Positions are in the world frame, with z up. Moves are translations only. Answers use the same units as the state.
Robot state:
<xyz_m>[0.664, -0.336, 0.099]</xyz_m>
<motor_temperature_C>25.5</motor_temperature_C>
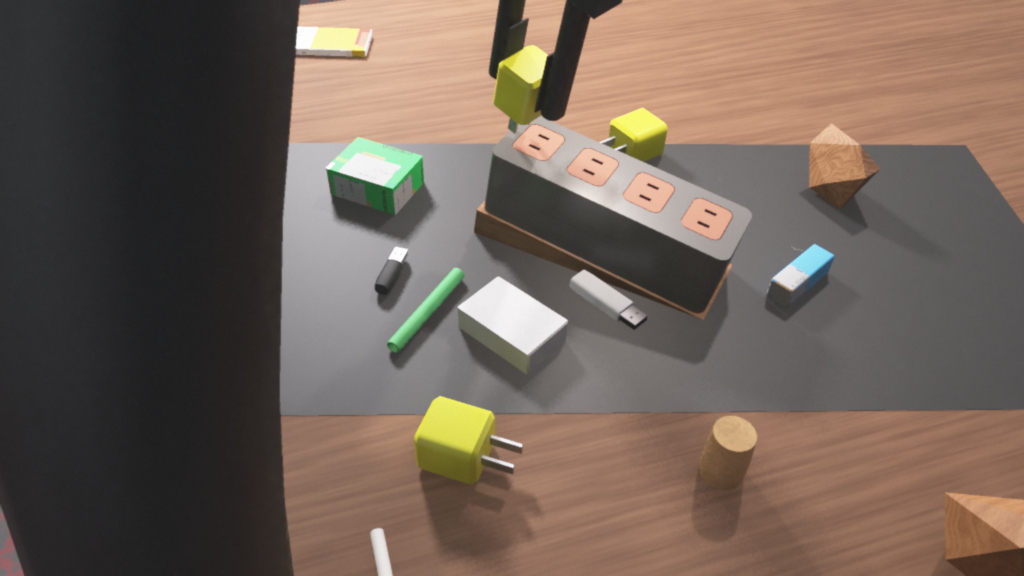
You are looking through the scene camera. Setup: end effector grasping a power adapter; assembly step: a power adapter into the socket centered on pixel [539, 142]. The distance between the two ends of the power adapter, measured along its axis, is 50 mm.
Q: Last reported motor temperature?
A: 25.5 C
